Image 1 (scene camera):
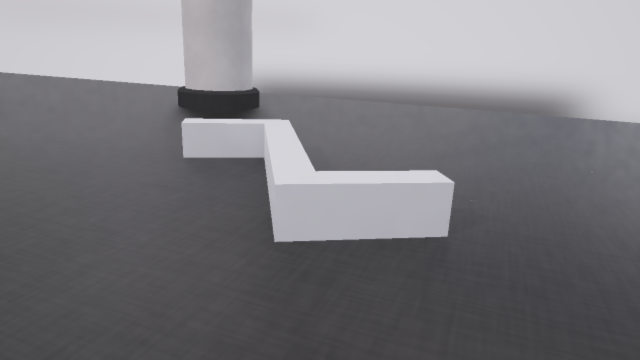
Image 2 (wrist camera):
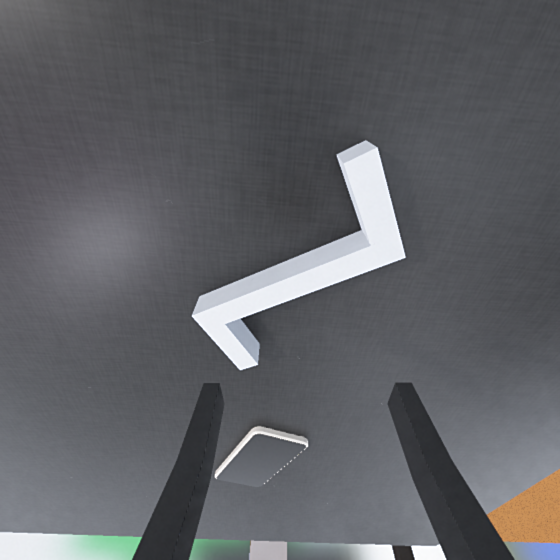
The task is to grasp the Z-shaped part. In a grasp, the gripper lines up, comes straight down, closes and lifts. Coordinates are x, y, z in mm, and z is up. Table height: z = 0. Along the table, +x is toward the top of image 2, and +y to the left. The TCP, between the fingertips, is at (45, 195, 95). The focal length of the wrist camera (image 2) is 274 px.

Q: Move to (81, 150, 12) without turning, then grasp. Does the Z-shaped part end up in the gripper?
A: Yes.

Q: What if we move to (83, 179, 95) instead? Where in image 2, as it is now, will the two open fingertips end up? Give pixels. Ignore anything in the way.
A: (260, 325) and (471, 324)

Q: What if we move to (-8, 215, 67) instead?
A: (208, 403) and (321, 402)

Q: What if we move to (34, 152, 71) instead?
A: (320, 363) and (457, 362)

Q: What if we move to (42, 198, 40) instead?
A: (236, 309) and (354, 308)
